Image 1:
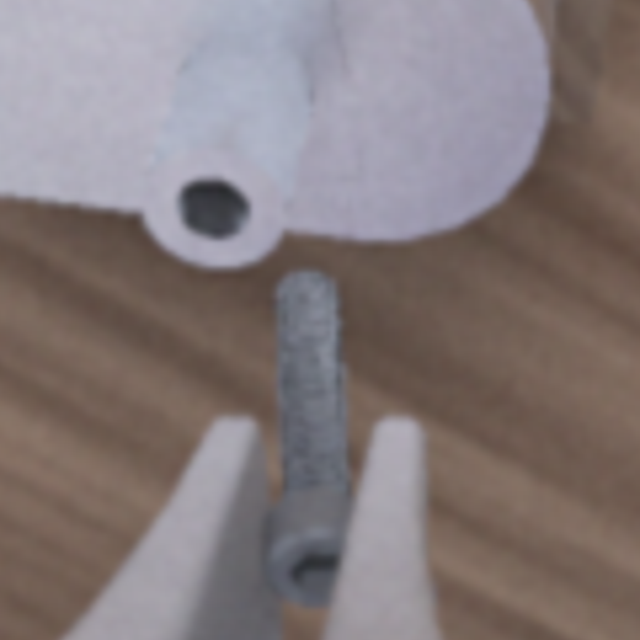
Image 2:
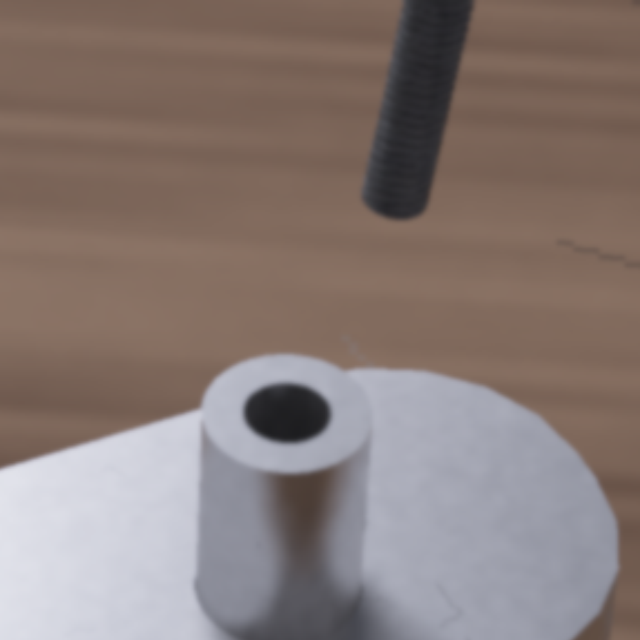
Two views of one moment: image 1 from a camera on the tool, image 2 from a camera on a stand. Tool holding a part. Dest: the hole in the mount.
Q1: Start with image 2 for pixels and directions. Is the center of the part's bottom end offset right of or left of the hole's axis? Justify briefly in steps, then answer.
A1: Tip at x=393, y=201, hole at x=287, y=413
Gap along the axis ≈ 8.4 mm
Pushed straight in, it lands at x=383, y=346
Its miss has a component of 92.3 px right
Scale that way ≈ 22.9 px/mm
Offset = 92.3 / 22.9 = 4.0 mm
Answer: right

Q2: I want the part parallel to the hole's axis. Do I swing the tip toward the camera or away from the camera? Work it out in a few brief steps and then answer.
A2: If it were straight, the part would be seen about 49° from end-on
It's seen about 55° from end-on
Its rear end leans 55 - 49 = 6° away from the camera, so its tip points toward the camera
Answer: away

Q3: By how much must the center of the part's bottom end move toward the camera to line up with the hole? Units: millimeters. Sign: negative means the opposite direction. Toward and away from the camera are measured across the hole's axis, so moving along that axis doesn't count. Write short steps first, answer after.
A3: Image 2: tip at x=393, y=201, hole at x=287, y=413
Image 1: tip at x=306, y=294, hole at x=213, y=208
Let g be the gap along the axis, d the offset away from image 2's camera, and s the offset to the right in image 2
s ≈ 4.0 mm
In image 2 it looks 9.3 mm out along the axis: 0.73 g + 0.69 d - 0.01 s = 9.3
In image 1 it looks 2.7 mm out along the axis: 0.62 g - 0.75 d + 0.25 s = 2.7
Solving: g = 8.4 mm, d = 4.7 mm
Answer: 4.7

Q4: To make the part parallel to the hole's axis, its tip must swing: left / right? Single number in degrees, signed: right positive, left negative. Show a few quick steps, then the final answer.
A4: Tip at x=393, y=201
10 mm back along its center line: x=437, y=9
If it were straight, that would be at x=406, y=19
The difference has a component of 30.4 px right
At about 24.08 px/mm, that's 30.4 / 24.08 = 1.3 mm
Its rear end leans asin(1.3 / 10) = 7° that way, so its tip points left
Answer: 7
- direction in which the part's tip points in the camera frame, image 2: [-0.15, 0.74, 0.65]
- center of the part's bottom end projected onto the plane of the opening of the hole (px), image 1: x=328, y=188
